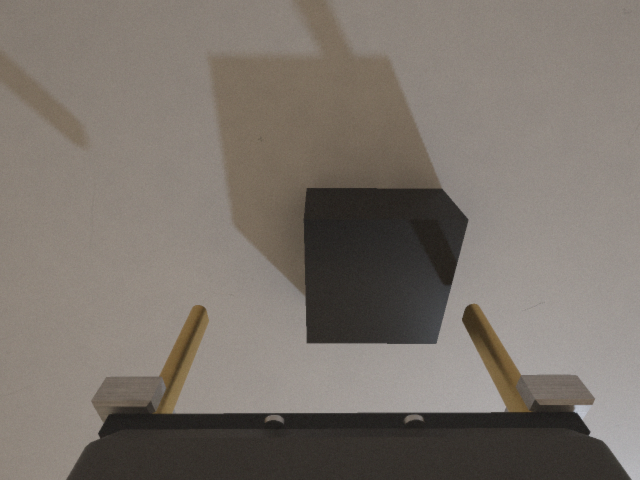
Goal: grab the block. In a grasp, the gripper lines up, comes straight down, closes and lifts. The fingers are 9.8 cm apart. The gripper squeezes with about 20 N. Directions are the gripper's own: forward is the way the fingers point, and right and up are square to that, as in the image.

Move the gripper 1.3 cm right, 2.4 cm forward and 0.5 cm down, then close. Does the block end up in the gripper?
Yes
